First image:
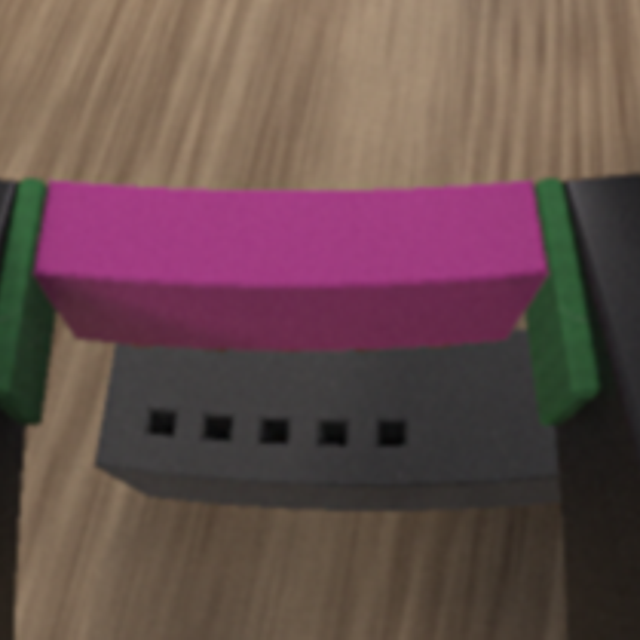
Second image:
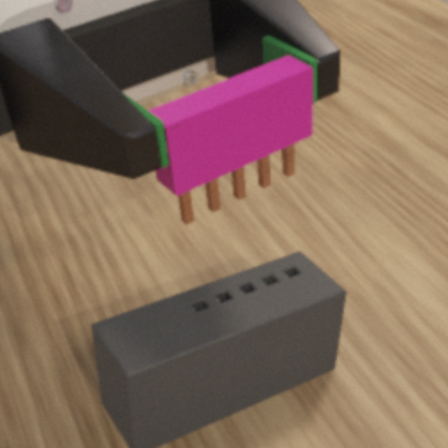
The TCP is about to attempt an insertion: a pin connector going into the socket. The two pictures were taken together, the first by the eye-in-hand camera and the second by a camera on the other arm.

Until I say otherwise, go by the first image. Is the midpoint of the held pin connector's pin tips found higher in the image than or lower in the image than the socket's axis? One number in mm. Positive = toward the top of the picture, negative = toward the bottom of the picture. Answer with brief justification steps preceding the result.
Bottom at (290, 342), socket at (274, 431)
Gap along the axis ≈ 34.6 mm
Pushed straight in, it lands at (318, 409)
Its miss has a component of 20.4 px toward the top of the picture
Scale that way ≈ 6.42 px/mm
Offset = 20.4 / 6.42 = 3.2 mm
Answer: 3.2
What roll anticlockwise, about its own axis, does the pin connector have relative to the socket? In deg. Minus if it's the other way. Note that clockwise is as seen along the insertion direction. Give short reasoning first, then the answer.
Across its bottom, its midline runs from (131, 336) to (450, 336)
Matched to the socket, that would run from (132, 327) to (451, 346)
So it's rolled about 4° anticlockwise
Answer: 4
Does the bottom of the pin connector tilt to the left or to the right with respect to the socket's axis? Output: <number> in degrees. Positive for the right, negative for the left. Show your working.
Bottom at (290, 342)
30 mm back along its center line: (290, 237)
If it were straight, that would be at (250, 237)
The difference has a component of 40.6 px to the right
At about 12.39 px/mm, that's 40.6 / 12.39 = 3.3 mm
Its tail end leans asin(3.3 / 30) = 6° that way, so its bottom points to the left
Answer: -6
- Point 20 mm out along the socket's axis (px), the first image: (254, 400)
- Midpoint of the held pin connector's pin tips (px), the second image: (239, 196)
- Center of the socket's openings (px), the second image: (247, 287)
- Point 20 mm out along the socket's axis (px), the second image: (249, 230)
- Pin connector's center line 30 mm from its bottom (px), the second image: (231, 89)
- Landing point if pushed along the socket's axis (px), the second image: (236, 300)
